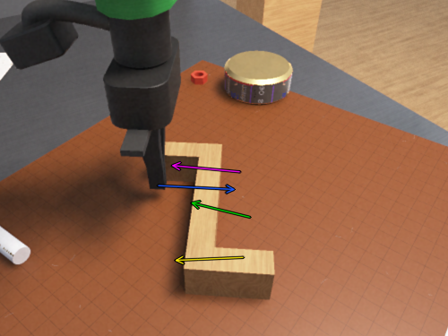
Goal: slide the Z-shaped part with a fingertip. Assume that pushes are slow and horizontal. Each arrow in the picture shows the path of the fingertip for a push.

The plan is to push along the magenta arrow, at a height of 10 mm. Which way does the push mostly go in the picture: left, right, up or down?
left

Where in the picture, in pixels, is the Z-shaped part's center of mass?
(205, 210)

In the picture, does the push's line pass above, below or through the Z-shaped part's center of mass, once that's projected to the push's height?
Above it

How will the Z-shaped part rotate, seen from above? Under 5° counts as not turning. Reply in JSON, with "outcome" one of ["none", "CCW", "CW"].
{"outcome": "CCW"}
